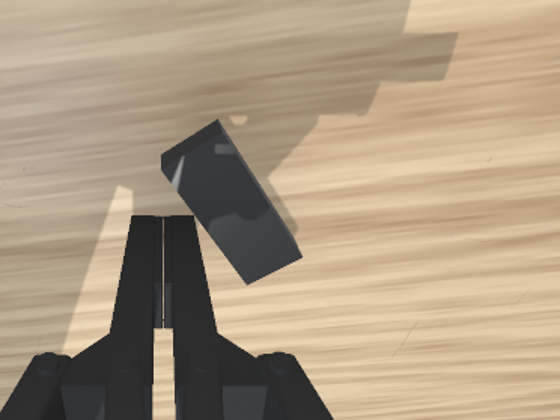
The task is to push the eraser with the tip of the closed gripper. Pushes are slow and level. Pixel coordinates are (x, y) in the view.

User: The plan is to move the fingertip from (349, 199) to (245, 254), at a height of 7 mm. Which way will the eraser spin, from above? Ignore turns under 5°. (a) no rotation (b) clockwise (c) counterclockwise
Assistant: b
